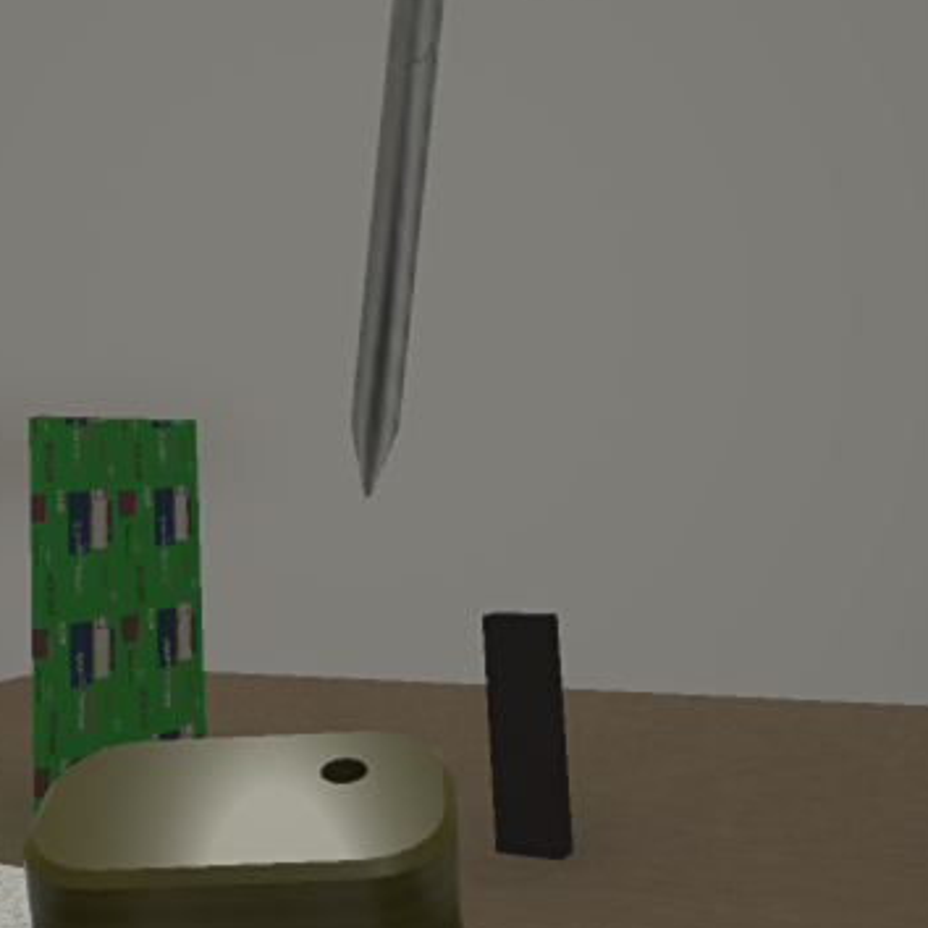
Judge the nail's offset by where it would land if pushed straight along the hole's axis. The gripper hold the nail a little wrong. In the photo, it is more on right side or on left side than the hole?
Right side
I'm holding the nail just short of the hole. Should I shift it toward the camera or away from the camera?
I should shift it away from the camera.
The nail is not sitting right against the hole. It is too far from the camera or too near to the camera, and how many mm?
Too near to the camera, by 6 mm.
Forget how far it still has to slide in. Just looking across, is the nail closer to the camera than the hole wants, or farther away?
closer
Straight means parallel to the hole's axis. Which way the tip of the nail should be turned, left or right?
It should be turned to the right.
